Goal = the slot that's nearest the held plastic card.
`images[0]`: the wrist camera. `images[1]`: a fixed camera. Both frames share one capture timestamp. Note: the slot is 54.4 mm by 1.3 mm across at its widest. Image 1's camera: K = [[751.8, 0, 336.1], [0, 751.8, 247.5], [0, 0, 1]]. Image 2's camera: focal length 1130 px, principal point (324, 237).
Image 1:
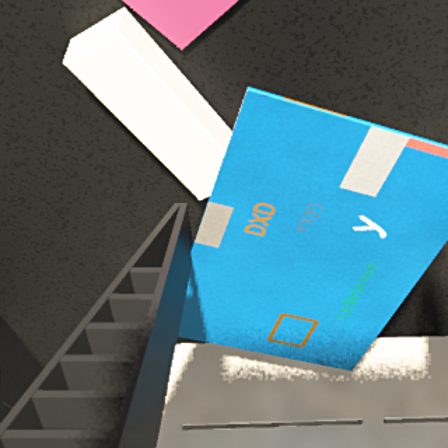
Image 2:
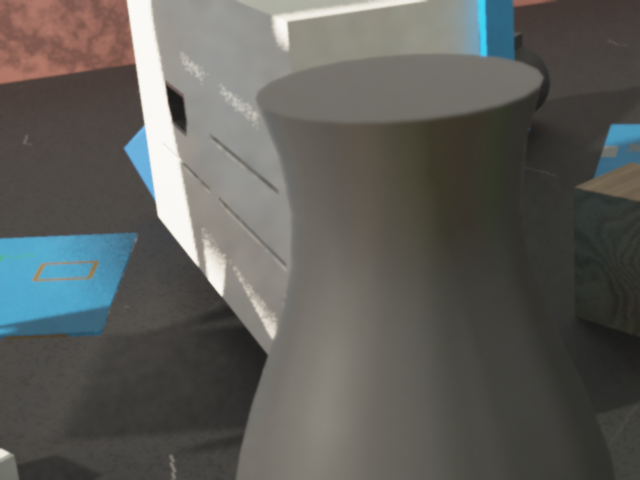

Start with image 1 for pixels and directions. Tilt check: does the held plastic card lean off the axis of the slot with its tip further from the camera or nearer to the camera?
Further
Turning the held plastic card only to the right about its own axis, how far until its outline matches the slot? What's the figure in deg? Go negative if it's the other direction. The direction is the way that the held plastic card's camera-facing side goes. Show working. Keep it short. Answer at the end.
Across its tip, its midline runs from (168, 333) to (346, 369)
Matched to the slot, that would run from (167, 336) to (346, 366)
So it's rolled about 2° to the left
Answer: 2
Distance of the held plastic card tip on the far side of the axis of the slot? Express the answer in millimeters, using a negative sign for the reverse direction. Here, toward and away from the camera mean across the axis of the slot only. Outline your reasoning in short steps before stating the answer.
Image 1: tip at (260, 351), slot at (272, 424)
Image 2: tip at (121, 279), slot at (248, 229)
Let g be the gap along the axis, d the offset away from image 1's camera, and s the offset to the right in image 1
s ≈ -1.0 mm
In image 1 it looks 19.8 mm out along the axis: 0.49 g + 0.87 d = 19.8
In image 2 it looks 30.4 mm out along the axis: 0.97 g + 0.05 d + 0.24 s = 30.4
Solving: g = 31.3 mm, d = 5.1 mm
Answer: 5.1
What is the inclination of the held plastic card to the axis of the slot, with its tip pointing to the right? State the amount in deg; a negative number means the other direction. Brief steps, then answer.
Tip at (260, 351)
50 mm back along its center line: (320, 240)
If it were straight, that would be at (244, 226)
The difference has a component of 73.3 px to the right
At about 4.38 px/mm, that's 73.3 / 4.38 = 16.7 mm
Its tail end leans asin(16.7 / 50) = 20° that way, so its tip points to the left
Answer: -20
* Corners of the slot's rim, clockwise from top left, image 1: (186, 425), (358, 419), (358, 423), (185, 428)
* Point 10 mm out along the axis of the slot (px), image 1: (270, 407)
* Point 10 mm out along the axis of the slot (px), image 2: (207, 238)
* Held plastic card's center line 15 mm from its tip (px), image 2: (55, 281)
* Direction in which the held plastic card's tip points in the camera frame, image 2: [1.00, -0.04, 0.00]
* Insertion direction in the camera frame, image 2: [0.93, -0.20, 0.31]
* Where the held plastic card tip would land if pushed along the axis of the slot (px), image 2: (252, 251)
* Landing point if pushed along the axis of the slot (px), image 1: (267, 410)
